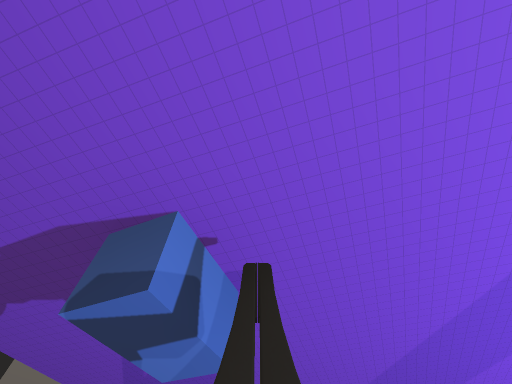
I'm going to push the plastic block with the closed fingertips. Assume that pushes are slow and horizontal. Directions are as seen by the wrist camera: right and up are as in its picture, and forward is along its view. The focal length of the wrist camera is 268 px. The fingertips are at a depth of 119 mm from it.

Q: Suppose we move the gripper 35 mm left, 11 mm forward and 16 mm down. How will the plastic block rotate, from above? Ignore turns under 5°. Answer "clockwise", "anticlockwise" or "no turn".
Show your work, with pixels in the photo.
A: The push goes from (257, 265) to (186, 291).
In the photo, it goes mostly left.
The center of mass is at (169, 300).
The push's line passes through the center of mass.
Pushing left, through the center of mass, slides it with almost no turn.
Answer: no turn

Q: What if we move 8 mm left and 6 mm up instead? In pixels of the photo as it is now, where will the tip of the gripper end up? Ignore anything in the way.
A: (239, 253)

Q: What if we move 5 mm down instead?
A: (257, 277)
